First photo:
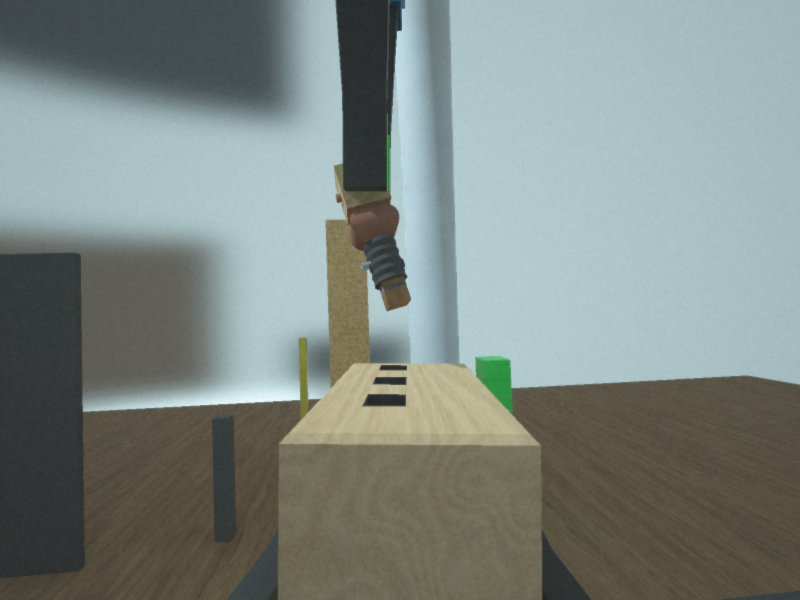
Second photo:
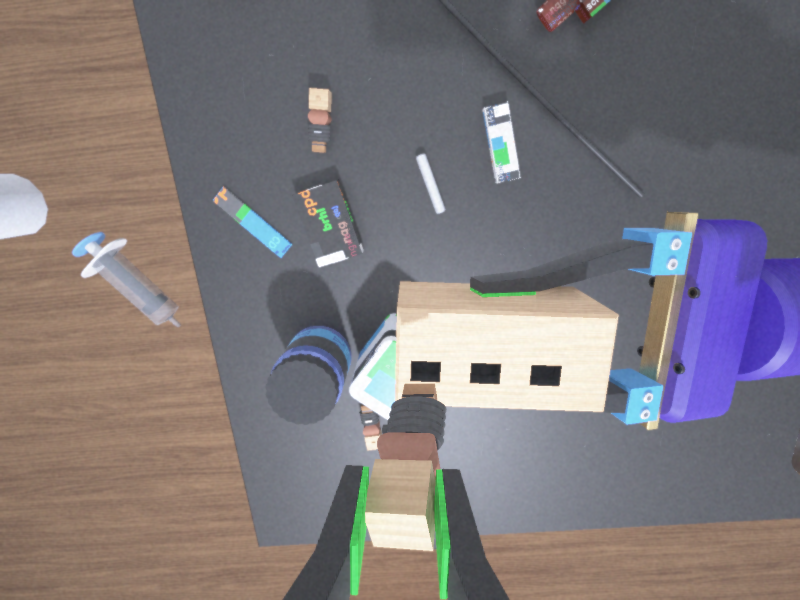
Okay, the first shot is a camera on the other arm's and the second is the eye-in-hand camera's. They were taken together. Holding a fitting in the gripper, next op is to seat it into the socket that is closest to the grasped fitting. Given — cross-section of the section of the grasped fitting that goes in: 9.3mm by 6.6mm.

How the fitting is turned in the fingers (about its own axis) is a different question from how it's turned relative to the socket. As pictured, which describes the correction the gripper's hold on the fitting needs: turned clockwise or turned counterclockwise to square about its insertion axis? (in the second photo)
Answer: It needs to be turned clockwise.

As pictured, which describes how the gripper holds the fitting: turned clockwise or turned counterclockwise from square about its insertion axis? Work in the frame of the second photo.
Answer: It's held turned counterclockwise from square.

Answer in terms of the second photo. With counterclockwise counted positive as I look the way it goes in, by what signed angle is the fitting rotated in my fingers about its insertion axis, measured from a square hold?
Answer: 10°

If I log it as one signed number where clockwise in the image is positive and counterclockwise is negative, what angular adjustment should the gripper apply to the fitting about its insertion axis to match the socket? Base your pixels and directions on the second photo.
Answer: 9°

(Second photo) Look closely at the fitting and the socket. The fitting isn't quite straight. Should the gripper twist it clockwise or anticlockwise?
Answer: clockwise

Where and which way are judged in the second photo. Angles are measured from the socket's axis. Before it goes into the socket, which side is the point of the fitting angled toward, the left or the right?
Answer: It's angled toward the right.

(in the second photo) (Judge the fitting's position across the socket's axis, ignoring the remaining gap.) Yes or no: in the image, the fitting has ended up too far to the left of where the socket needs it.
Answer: Yes

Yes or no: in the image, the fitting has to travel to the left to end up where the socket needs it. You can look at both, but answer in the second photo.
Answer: No

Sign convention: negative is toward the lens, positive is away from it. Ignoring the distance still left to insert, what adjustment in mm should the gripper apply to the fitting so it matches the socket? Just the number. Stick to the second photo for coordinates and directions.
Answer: 1.6

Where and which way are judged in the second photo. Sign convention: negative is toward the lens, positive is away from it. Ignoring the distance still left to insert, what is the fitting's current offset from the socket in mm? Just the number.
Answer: -1.6

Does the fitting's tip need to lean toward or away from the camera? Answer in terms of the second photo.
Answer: It needs to lean away from the camera.

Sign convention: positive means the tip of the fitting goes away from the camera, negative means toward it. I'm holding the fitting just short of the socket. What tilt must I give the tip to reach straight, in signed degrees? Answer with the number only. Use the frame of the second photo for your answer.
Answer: 17

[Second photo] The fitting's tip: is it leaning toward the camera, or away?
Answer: toward
